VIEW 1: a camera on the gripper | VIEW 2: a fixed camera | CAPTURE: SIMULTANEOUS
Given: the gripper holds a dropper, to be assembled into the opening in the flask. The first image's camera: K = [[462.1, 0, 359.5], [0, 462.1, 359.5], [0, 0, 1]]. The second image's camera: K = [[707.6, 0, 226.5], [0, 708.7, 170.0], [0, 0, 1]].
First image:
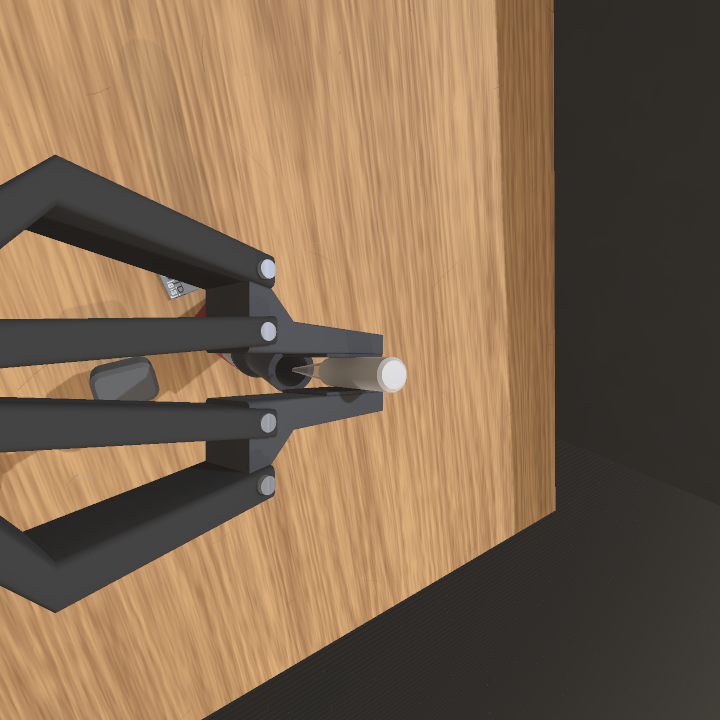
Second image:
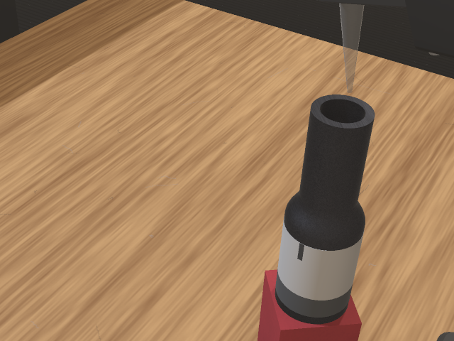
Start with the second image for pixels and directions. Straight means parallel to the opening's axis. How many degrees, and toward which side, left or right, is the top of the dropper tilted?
6 degrees, left

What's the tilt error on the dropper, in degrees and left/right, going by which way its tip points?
6° right

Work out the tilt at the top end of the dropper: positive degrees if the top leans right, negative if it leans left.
-6°

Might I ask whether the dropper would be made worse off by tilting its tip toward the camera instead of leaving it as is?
No

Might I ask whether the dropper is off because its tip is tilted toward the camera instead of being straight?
No

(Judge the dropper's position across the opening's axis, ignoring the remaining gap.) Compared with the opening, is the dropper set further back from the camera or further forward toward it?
Further forward

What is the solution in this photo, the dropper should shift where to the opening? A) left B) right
A

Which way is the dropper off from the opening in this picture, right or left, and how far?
Right, 1.2 mm
